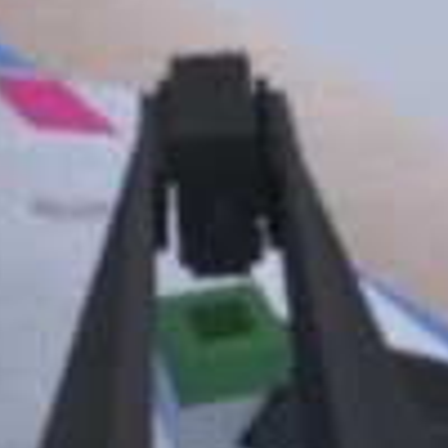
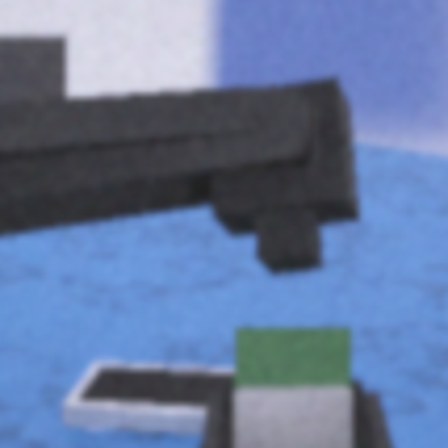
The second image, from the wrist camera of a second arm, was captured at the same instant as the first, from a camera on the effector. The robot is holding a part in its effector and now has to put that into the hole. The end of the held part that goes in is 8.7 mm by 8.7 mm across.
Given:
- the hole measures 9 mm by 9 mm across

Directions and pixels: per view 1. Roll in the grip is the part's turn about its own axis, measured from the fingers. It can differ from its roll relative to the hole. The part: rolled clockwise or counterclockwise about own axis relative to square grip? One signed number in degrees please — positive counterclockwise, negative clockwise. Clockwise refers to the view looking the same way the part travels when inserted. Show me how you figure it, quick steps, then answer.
Across its leading end, its midline runs from (192,262) to (249,258)
Square in the fingers, that would run from (192,262) to (249,258)
So it's rolled about 0°
So: 0
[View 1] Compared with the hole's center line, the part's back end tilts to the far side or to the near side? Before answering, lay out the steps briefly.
If it were straight, the part would be seen about 55° from end-on
It's seen about 51° from end-on
Its back end leans 55 - 51 = 4° to the near side, so its leading end points to the far side
So: near side
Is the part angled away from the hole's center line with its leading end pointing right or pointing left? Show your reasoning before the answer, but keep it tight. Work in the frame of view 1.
Leading end at (221,260)
20 mm back along its center line: (213,144)
If it were straight, that would be at (221,138)
The difference has a component of 8.0 px left
At about 7.46 px/mm, that's 8.0 / 7.46 = 1.1 mm
Its back end leans asin(1.1 / 20) = 3° that way, so its leading end points right
So: right
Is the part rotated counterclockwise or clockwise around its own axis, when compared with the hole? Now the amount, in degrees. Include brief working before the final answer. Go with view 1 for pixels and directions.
Across its leading end, its midline runs from (192,262) to (249,258)
Matched to the hole, that would run from (193,267) to (248,254)
So it's rolled about 15° clockwise
So: 15° clockwise
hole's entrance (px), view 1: (220,320)
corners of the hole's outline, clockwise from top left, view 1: (183,308), (240,297), (259,332), (200,343)
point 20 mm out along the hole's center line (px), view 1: (221,206)
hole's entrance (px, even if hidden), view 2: (291,335)
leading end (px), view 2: (290,265)
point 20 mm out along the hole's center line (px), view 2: (290,208)
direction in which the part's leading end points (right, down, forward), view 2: [0.06, 0.97, -0.23]
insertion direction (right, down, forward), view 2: [0.00, 0.99, -0.16]
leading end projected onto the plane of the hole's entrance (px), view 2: (291,335)
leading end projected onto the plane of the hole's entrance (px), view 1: (220,320)
